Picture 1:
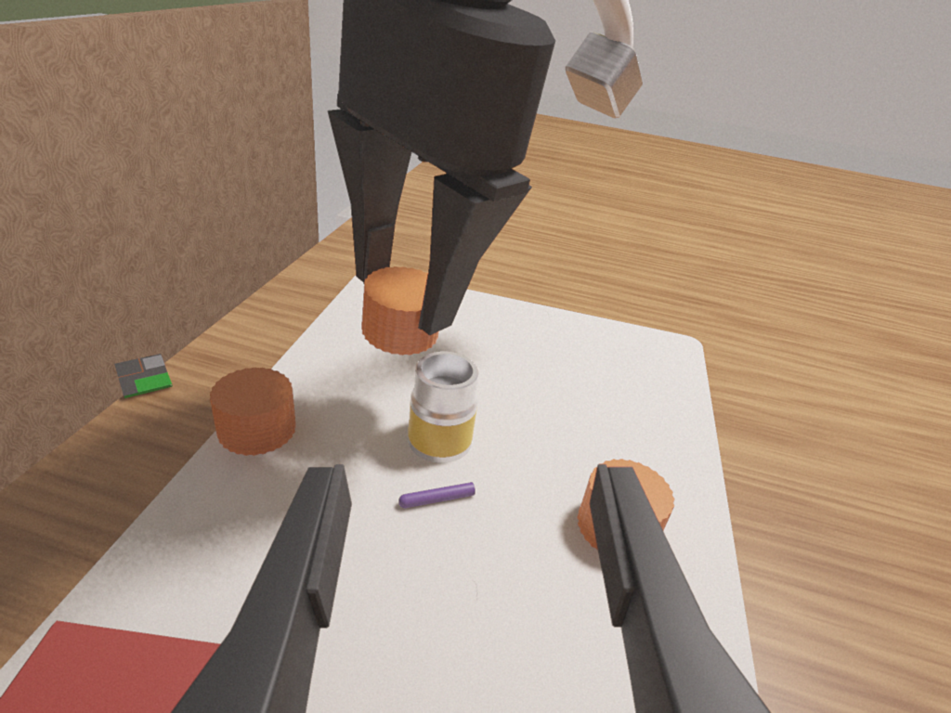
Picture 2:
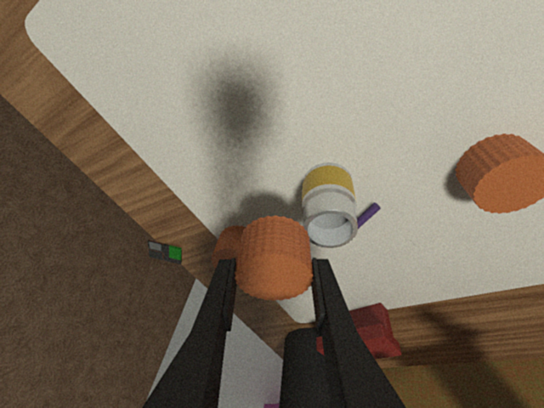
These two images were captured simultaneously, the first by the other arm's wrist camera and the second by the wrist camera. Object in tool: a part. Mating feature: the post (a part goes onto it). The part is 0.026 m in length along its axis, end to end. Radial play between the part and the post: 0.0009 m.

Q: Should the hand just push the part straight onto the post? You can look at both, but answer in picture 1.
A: Not yet. Tilt the part's rear end 3.4° to the left and 3.5° further from the camera, pivoting on its leading end. Move the part 24.8 mm to the right and 18.7 mm nearer to the camera. Then slide it straight on.
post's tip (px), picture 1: x=447, y=369
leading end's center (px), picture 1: x=400, y=330
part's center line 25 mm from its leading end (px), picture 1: x=404, y=289
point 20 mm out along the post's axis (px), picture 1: x=450, y=335
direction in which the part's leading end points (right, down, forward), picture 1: [-0.17, 0.77, 0.62]
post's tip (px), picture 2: x=330, y=230
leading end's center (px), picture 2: x=275, y=241
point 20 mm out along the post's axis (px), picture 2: x=331, y=257
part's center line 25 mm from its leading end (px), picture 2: x=273, y=277
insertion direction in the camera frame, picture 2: [0.11, -0.64, 0.76]
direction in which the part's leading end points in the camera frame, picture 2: [0.03, -0.64, 0.76]
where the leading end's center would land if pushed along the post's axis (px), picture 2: x=276, y=231
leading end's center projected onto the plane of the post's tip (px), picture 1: x=399, y=343
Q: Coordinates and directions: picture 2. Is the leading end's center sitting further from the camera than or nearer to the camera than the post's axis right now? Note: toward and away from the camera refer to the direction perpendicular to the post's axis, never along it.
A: further
